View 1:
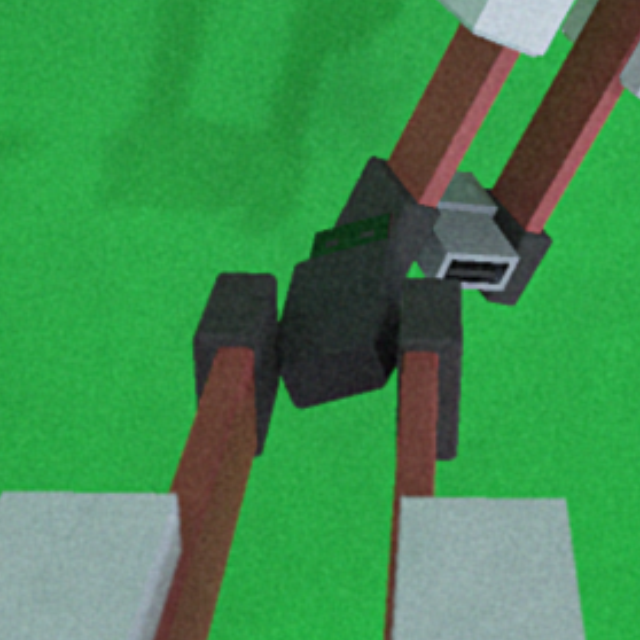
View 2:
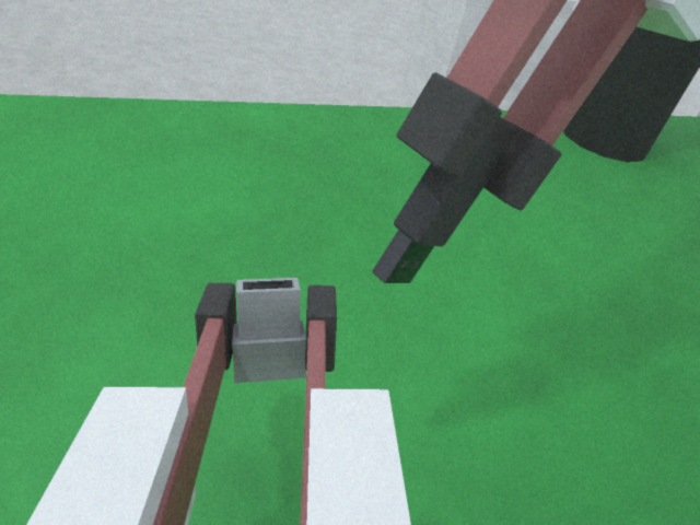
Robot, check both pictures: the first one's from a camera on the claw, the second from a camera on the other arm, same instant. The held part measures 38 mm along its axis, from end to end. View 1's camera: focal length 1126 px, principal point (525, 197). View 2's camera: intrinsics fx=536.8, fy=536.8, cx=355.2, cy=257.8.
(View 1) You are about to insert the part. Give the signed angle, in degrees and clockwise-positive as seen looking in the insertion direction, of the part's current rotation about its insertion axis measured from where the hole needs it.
-38°
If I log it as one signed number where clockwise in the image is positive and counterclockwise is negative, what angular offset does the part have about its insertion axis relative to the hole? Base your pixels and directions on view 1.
-38°
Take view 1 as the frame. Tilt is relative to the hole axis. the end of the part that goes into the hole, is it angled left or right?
right
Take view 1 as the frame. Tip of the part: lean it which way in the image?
Left
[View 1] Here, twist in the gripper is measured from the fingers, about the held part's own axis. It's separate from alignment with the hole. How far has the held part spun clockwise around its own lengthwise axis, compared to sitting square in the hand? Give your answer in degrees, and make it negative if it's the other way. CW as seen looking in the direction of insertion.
-19
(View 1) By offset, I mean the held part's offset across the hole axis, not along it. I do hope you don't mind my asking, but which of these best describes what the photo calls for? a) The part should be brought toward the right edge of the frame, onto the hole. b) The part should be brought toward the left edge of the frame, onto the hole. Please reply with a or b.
a
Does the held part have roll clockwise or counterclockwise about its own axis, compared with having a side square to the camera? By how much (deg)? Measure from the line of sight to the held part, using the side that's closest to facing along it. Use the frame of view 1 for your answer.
Counterclockwise, 27°
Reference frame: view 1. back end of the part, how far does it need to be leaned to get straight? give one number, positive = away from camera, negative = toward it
+23°
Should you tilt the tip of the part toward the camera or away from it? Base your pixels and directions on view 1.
toward
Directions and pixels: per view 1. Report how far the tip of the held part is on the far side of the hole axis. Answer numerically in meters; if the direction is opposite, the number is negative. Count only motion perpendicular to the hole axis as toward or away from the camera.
-0.0267
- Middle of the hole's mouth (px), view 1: (476, 272)
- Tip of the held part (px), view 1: (357, 234)
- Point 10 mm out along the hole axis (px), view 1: (501, 310)
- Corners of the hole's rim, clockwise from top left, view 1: (451, 259), (510, 263), (499, 284), (440, 281)
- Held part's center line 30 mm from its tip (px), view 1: (339, 341)
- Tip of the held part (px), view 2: (391, 278)
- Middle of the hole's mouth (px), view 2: (268, 284)
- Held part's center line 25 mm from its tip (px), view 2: (450, 187)
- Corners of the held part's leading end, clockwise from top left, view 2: (370, 271), (397, 273), (410, 284), (384, 283)
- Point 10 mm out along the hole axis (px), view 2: (267, 246)
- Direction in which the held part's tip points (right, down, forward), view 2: [-0.50, 0.81, 0.30]
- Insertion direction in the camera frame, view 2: [-0.04, 0.93, 0.36]
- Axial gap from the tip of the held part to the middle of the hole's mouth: 0.0045 m
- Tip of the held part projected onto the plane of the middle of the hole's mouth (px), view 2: (389, 295)
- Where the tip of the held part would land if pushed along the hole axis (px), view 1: (347, 216)
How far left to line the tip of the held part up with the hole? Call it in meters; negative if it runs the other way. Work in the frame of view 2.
0.0292
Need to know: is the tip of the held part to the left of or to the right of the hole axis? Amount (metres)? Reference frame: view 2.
Right, 0.0292 m
